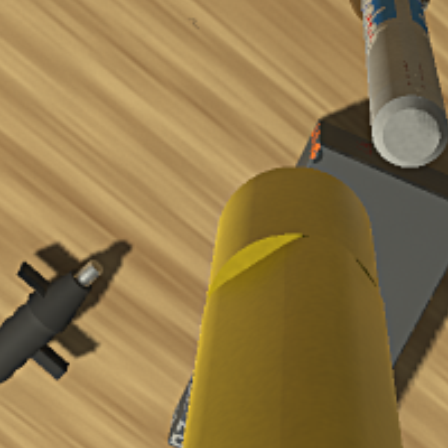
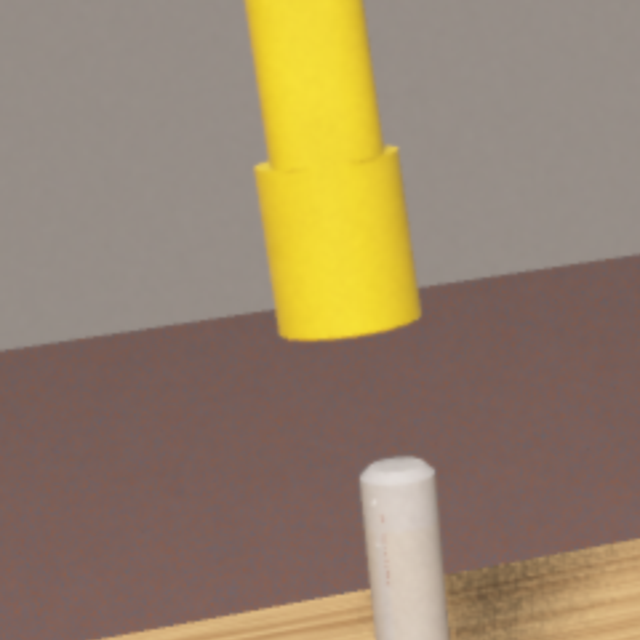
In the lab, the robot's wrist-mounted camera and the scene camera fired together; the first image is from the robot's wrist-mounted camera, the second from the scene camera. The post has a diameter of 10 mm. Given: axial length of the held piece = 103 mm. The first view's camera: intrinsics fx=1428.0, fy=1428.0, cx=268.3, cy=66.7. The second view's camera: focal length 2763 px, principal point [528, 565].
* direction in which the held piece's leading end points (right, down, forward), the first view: [0.02, -0.26, 0.97]
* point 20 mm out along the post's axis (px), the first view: [420, 199]
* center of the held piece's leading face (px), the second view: [350, 325]

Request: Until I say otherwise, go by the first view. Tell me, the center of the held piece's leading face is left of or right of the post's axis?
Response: left

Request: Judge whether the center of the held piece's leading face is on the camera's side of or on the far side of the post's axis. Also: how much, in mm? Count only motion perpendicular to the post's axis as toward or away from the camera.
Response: far side, 3.3 mm

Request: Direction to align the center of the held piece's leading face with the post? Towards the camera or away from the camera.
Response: towards
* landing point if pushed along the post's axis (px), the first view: [298, 163]
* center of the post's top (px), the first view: [411, 135]
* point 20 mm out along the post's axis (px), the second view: [382, 316]
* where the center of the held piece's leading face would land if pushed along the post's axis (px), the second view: [367, 497]
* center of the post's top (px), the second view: [396, 464]

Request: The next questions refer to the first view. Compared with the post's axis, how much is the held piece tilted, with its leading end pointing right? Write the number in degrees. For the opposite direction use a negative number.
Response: -1
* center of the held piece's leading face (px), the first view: [294, 239]

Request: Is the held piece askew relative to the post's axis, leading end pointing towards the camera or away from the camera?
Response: away

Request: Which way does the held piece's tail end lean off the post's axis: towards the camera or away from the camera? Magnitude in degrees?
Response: towards, 4 deg
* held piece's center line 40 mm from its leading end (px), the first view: [292, 410]
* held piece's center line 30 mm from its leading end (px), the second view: [315, 83]
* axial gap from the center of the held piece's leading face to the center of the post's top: 22.3 mm

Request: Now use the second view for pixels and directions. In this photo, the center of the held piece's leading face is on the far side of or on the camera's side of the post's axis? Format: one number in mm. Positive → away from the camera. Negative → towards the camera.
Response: -14.4
